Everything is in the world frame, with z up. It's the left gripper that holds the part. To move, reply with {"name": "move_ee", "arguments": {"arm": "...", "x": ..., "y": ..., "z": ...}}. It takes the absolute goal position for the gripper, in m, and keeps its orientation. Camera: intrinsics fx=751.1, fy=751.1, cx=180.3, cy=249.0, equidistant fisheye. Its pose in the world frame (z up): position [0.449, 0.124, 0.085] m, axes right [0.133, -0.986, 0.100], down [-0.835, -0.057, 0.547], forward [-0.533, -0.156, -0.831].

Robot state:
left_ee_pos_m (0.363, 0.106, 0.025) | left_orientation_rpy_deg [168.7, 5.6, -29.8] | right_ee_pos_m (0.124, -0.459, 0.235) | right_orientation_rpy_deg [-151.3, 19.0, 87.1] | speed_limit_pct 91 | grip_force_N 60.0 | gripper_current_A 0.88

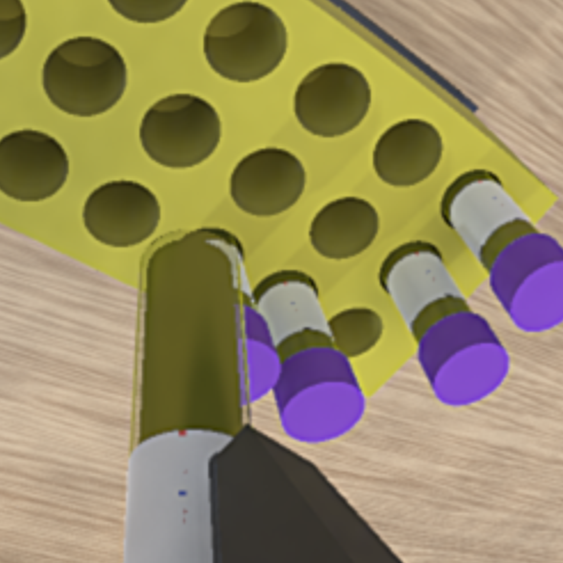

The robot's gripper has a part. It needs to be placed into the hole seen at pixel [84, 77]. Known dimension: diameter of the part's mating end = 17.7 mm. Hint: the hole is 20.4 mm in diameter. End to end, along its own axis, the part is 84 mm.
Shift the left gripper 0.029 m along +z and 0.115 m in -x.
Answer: {"name": "move_ee", "arguments": {"arm": "left", "x": 0.248, "y": 0.106, "z": 0.054}}
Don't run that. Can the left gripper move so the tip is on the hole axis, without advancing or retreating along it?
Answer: {"name": "move_ee", "arguments": {"arm": "left", "x": 0.374, "y": 0.126, "z": 0.025}}
